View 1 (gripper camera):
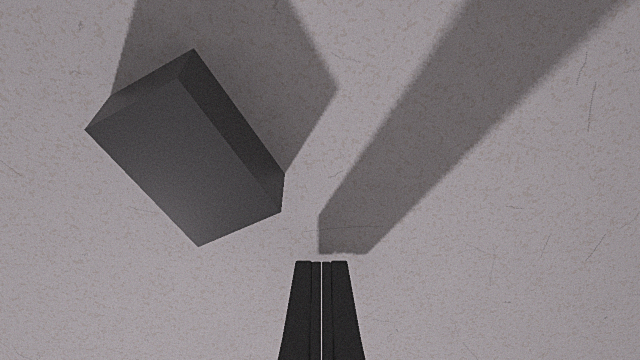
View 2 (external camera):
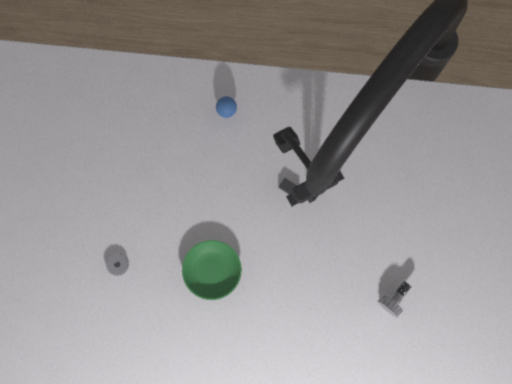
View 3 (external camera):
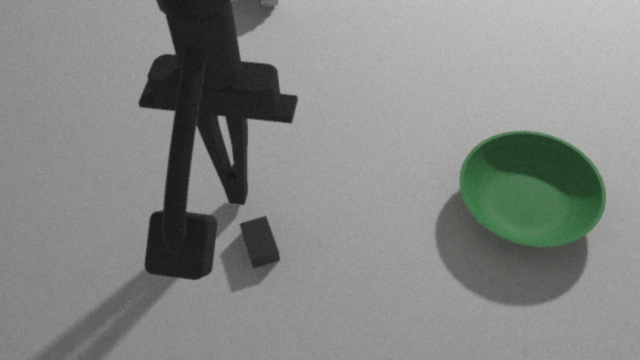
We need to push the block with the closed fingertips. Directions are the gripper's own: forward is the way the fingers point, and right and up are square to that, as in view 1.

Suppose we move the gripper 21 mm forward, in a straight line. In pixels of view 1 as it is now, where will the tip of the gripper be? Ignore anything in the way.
[321, 225]

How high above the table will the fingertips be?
-15 mm

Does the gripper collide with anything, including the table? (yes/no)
yes

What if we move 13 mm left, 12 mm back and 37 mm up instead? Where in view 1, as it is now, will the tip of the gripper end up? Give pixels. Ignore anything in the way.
[253, 199]

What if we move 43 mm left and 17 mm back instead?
[140, 334]

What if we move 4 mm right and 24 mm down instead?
[334, 334]

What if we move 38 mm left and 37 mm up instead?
[147, 164]
